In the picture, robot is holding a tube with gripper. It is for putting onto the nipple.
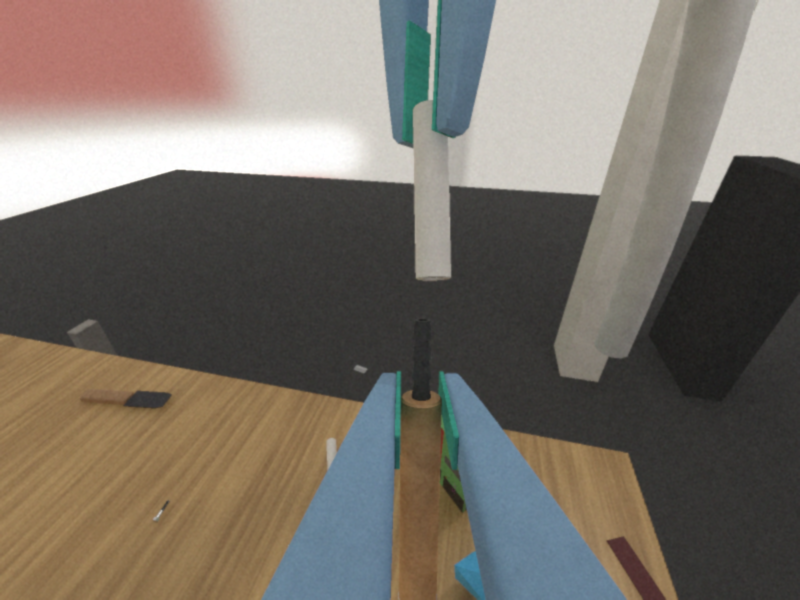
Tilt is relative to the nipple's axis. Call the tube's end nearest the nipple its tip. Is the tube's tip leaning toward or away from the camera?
It's leaning toward the camera.
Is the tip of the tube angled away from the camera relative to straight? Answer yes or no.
no
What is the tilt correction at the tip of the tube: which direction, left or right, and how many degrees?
Left, 2°
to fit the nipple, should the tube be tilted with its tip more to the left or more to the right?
left
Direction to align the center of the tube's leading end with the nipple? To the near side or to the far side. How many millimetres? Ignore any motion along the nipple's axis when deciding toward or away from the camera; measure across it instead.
near side, 2.9 mm
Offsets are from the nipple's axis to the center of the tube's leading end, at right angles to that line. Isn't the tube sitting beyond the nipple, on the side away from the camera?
Yes
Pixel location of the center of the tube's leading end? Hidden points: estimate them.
[433, 278]
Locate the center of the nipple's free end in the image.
[422, 319]
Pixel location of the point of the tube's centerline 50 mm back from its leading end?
[430, 119]
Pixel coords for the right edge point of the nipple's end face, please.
[430, 320]
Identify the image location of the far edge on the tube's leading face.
[433, 280]
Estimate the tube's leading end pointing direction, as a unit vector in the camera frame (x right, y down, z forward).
[0.02, 1.00, -0.04]
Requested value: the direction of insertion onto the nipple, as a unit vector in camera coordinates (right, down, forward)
[-0.01, 0.99, 0.15]
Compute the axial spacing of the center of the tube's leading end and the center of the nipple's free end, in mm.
12.4 mm
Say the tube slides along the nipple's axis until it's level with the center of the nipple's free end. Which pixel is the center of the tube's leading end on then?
[432, 318]
